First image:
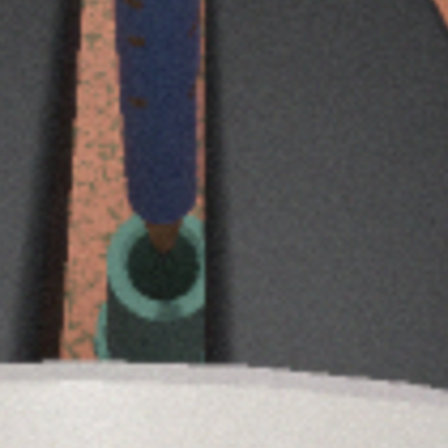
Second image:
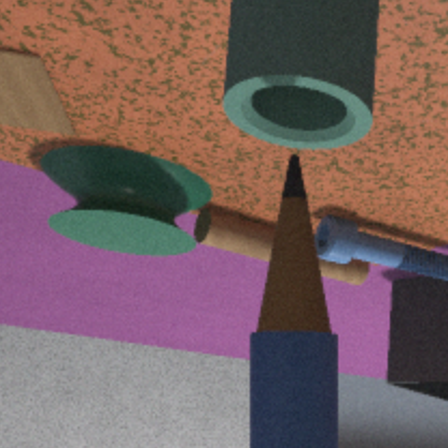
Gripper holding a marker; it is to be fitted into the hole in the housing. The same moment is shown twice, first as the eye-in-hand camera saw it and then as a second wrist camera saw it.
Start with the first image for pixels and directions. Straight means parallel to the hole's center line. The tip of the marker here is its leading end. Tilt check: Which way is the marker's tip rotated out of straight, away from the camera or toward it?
The tip is rotated 6° toward the camera.
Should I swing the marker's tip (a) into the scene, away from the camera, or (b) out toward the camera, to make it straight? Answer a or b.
a
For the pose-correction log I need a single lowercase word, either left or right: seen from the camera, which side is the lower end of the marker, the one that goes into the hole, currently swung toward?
right
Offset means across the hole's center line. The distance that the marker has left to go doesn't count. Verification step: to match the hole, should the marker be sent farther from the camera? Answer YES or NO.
YES
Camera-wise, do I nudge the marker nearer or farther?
farther
